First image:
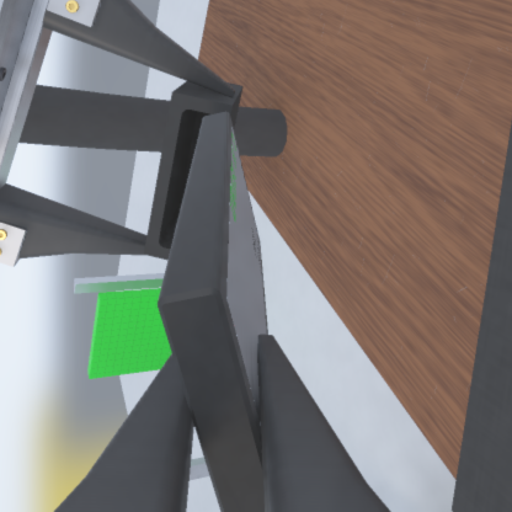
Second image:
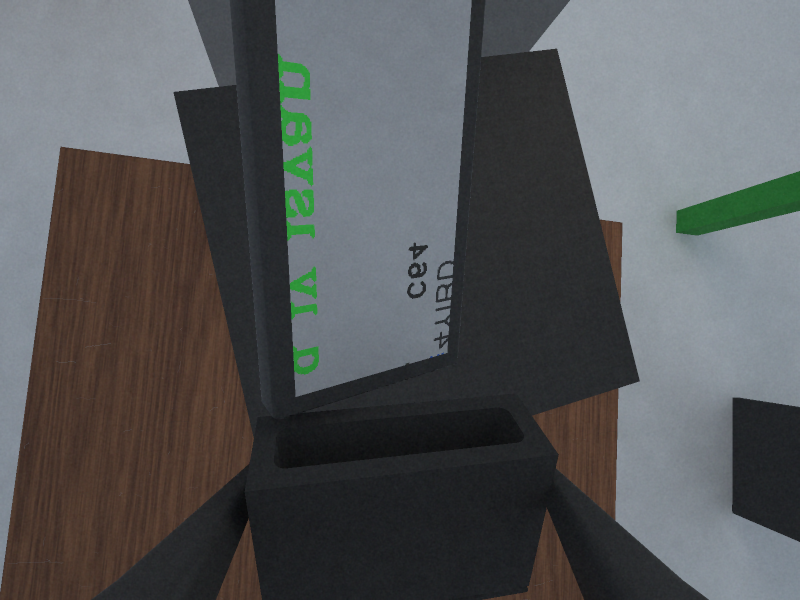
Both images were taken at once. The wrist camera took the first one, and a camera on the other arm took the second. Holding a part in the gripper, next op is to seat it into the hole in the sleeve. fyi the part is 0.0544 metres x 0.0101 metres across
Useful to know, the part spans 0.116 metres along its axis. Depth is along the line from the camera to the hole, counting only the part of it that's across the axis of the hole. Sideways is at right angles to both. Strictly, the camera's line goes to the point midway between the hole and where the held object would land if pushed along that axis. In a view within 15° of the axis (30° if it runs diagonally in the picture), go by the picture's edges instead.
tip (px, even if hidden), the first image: [232, 182]
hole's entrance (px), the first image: [186, 183]
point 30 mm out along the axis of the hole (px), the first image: [169, 212]
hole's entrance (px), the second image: [401, 434]
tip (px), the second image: [369, 381]
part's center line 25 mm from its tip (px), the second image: [369, 291]
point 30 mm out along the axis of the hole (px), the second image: [405, 320]
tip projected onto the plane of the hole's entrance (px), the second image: [369, 392]
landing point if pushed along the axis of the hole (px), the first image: [233, 179]
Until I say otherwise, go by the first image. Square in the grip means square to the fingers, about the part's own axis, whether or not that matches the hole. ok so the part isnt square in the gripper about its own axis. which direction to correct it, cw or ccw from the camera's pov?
cw
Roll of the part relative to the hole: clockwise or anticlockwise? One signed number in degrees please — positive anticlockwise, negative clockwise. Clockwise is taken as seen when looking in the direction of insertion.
24
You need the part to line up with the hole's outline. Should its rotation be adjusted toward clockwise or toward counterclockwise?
It should be adjusted toward clockwise.
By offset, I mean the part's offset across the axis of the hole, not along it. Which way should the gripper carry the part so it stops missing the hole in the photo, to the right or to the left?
It should carry it to the left.
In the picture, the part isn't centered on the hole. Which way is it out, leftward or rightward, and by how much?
Rightward, 16 mm
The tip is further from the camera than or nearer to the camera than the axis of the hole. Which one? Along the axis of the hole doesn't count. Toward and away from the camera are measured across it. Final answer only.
nearer
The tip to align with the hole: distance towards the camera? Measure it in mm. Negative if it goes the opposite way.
-9
